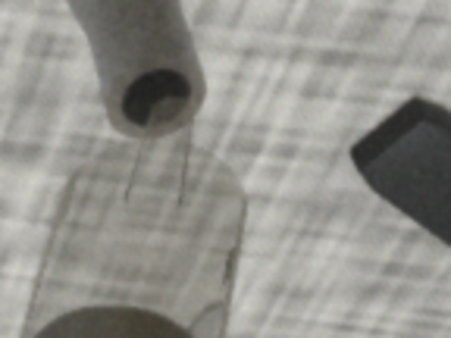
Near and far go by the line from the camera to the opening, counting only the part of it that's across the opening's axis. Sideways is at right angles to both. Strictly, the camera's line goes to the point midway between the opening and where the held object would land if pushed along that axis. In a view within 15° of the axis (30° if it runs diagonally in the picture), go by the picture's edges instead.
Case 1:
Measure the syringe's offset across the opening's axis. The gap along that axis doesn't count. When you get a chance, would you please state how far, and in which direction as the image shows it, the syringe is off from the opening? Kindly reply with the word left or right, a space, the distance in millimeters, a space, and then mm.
right 1 mm
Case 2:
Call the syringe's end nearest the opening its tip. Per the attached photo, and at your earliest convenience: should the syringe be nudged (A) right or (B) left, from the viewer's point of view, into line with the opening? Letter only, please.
B
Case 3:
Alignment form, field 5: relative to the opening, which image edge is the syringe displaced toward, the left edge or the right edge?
Right edge
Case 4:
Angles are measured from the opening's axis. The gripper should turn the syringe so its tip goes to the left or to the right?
So the tip goes to the left.
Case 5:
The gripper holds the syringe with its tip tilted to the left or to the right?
The tip is tilted to the right.
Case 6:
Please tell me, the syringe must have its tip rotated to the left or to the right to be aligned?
To the left.
